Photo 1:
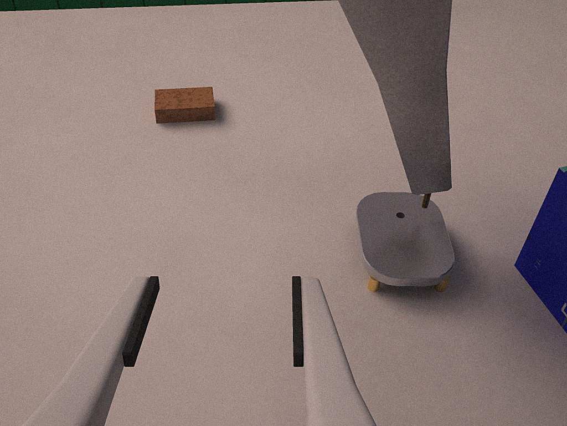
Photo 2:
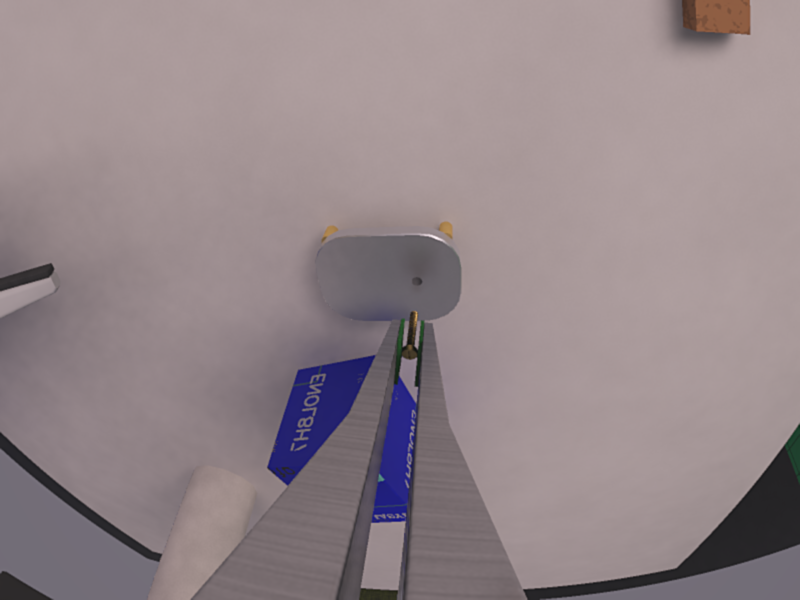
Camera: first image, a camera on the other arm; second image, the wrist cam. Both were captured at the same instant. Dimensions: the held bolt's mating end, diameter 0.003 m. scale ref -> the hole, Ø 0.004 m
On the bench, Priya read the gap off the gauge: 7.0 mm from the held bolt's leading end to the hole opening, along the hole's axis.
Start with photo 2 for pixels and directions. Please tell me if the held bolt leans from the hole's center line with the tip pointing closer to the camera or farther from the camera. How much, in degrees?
0 degrees
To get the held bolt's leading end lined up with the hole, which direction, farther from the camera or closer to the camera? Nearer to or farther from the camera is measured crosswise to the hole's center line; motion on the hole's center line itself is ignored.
closer
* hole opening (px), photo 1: (400, 215)
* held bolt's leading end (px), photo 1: (424, 206)
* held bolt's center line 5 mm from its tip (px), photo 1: (426, 198)
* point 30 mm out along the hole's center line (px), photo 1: (412, 165)
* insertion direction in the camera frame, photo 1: [-0.04, 0.72, 0.70]
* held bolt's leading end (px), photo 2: (414, 313)
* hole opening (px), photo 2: (416, 281)
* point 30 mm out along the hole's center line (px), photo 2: (410, 339)
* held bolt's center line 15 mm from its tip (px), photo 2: (410, 342)
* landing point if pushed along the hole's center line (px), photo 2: (415, 301)
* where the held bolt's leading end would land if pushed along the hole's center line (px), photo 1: (421, 217)
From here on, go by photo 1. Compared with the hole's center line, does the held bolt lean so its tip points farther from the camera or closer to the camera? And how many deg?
0 degrees
